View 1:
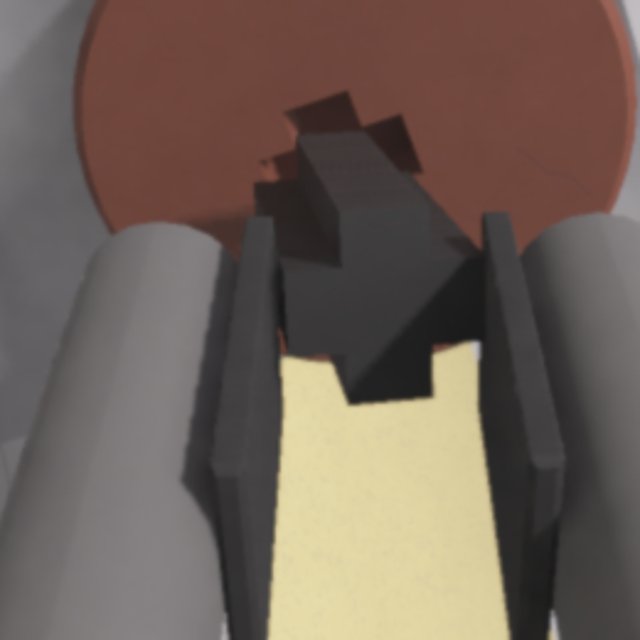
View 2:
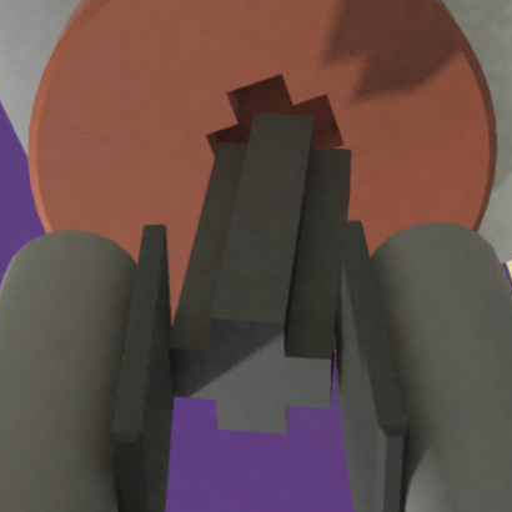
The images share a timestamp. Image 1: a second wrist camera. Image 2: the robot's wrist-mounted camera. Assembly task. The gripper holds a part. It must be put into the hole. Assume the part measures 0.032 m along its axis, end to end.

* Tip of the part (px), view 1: [332, 209]
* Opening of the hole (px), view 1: [341, 167]
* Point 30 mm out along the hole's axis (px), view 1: [339, 322]
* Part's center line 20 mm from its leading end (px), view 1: [364, 265]
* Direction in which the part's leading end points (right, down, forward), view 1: [-0.16, -0.23, 0.96]
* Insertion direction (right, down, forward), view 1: [-0.02, -0.45, 0.89]
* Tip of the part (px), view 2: [284, 169]
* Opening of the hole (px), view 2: [275, 139]
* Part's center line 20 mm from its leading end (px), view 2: [264, 291]
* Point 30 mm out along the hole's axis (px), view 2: [286, 260]
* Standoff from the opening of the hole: 9.2 mm
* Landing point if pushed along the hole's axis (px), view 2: [281, 138]
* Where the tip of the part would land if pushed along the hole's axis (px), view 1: [333, 169]

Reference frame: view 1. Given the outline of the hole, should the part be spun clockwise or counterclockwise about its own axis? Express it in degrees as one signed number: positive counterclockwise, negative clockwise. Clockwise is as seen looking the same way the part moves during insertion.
19

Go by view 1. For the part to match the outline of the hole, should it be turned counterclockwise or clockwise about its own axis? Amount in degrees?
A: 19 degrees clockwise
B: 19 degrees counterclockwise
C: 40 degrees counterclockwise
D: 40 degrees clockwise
B

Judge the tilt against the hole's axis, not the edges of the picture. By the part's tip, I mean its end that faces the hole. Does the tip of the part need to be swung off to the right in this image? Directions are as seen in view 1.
Yes.

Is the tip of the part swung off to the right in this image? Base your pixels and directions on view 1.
No.

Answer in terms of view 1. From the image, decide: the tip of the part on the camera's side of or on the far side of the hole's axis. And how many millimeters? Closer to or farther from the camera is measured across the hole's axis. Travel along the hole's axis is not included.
0.3 mm to the far side

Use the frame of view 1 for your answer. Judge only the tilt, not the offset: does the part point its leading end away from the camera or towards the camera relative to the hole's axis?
Away

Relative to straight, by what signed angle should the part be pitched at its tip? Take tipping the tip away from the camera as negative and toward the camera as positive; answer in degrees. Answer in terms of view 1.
+14°

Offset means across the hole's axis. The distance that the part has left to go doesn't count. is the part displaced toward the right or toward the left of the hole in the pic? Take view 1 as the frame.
toward the left

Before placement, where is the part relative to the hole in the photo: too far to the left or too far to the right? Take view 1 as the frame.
It's too far to the left.
